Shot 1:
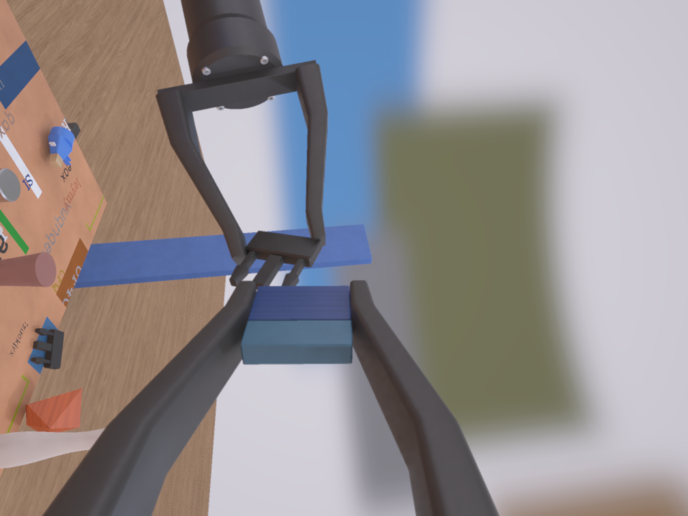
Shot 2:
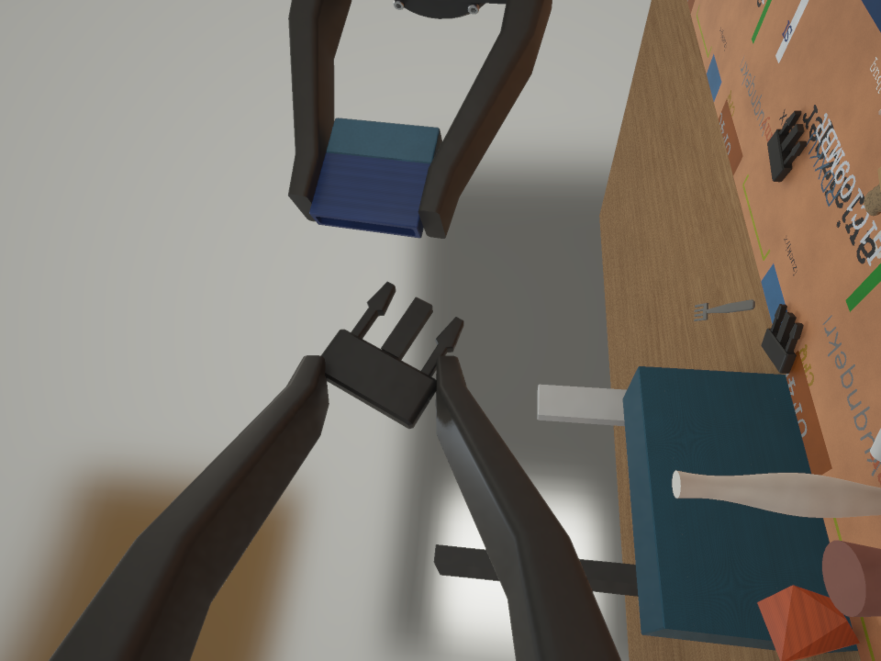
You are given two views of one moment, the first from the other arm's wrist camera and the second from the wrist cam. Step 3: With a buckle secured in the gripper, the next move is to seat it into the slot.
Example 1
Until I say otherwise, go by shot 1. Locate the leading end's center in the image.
(258, 287)
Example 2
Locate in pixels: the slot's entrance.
(304, 294)
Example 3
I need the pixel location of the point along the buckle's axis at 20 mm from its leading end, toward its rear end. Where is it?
(274, 262)
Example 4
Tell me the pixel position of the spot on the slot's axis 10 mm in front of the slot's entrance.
(305, 282)
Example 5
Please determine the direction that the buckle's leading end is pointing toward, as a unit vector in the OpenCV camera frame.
[-0.29, 0.62, -0.73]
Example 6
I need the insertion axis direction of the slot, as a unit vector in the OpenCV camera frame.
[0.02, 0.48, -0.88]
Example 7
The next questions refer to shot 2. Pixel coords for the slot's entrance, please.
(365, 226)
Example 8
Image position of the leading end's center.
(425, 303)
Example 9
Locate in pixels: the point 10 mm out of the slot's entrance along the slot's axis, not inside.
(359, 251)
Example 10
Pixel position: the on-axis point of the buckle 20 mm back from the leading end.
(395, 347)
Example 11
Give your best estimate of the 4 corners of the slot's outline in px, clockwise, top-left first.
(314, 216), (413, 229), (416, 236), (320, 223)
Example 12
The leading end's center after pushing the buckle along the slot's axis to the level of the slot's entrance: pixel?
(437, 246)
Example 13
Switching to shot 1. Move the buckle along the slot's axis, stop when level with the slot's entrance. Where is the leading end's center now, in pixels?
(250, 313)
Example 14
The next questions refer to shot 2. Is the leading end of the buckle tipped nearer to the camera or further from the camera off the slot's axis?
further
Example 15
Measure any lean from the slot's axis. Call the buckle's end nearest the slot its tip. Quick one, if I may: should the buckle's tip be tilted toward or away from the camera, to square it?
Toward
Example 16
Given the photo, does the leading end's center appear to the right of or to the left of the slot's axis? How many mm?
right, 27.1 mm
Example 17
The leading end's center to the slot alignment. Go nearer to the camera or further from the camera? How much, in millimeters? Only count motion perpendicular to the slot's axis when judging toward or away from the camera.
nearer, 2.8 mm
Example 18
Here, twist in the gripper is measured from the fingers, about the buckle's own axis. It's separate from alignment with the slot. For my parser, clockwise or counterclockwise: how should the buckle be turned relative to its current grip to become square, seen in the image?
clockwise
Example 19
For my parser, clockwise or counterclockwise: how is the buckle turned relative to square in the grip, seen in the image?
counterclockwise
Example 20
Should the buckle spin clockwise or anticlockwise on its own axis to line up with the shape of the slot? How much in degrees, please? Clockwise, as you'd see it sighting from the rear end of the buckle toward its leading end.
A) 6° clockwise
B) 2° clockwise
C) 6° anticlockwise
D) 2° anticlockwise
D
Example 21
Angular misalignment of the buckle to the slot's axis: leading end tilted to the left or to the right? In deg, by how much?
right, 21°
